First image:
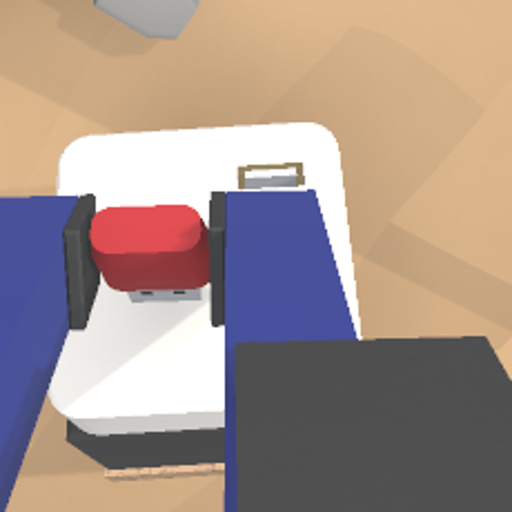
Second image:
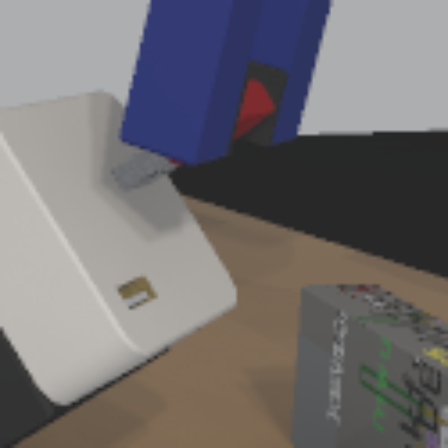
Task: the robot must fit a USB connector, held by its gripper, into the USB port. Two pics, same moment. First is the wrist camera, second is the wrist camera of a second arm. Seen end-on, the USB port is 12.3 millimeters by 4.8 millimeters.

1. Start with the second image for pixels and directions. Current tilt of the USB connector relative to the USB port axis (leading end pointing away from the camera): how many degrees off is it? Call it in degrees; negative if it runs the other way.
-0.1
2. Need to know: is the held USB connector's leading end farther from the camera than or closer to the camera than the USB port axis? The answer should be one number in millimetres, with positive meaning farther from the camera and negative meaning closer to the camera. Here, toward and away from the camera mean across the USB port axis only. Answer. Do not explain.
21
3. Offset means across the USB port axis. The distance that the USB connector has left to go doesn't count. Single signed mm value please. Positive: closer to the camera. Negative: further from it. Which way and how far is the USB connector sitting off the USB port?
-21
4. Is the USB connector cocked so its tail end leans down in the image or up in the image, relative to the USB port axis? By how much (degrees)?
0.0°
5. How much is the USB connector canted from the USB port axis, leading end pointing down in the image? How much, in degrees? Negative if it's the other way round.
0.0
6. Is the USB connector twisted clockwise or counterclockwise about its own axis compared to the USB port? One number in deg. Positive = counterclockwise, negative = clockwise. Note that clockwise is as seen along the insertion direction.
-1.7
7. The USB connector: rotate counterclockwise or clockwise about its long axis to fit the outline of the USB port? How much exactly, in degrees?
Counterclockwise, 1.7°
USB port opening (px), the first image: (270,175)
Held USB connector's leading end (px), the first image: (166,288)
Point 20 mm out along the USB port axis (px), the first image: (271,127)
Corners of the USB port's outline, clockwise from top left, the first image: (236,165), (303,161), (305,185), (238,190)
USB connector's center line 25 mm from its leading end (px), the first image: (149,240)
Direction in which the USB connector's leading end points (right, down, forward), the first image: [0.03, 0.49, 0.87]
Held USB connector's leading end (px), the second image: (130,178)
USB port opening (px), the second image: (137,292)
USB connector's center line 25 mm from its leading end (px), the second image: (232,110)
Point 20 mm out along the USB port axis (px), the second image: (223,237)
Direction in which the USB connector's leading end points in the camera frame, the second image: [-0.81, 0.49, 0.31]
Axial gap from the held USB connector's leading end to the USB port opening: 2 mm
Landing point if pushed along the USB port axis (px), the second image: (123,183)
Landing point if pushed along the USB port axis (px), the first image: (167,291)
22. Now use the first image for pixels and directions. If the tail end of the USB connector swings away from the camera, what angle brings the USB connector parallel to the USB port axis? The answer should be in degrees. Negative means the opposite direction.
0.0
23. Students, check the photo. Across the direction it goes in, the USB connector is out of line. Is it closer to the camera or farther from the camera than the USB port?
Closer
